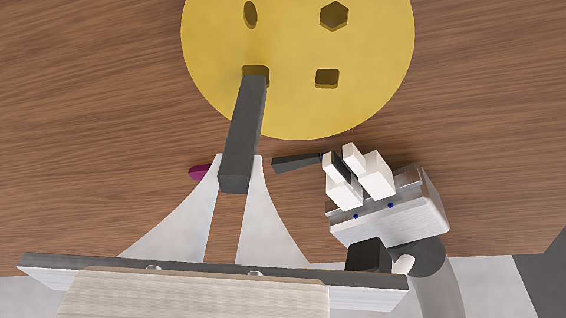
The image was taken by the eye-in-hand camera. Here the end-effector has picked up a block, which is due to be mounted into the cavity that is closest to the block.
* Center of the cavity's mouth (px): (255, 77)
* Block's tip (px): (254, 84)
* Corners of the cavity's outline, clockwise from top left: (240, 64), (268, 65), (270, 88), (243, 88)
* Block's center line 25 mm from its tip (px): (249, 110)
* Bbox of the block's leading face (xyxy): [241, 74, 267, 94]
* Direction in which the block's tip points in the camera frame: [0.06, -0.75, 0.65]
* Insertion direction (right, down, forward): [0.06, -0.76, 0.65]
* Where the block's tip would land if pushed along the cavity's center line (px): (256, 76)
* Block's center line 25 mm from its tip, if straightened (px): (249, 110)
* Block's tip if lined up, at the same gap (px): (254, 86)

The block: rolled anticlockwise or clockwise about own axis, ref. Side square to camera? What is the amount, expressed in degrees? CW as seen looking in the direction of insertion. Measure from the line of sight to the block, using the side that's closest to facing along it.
14.0 deg anticlockwise

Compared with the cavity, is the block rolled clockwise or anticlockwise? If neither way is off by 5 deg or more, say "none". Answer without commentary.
none

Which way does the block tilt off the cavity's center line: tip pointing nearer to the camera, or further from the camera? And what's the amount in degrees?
0.0 deg

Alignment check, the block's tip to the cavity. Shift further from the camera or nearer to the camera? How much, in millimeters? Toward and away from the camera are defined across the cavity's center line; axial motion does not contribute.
1.0 mm further
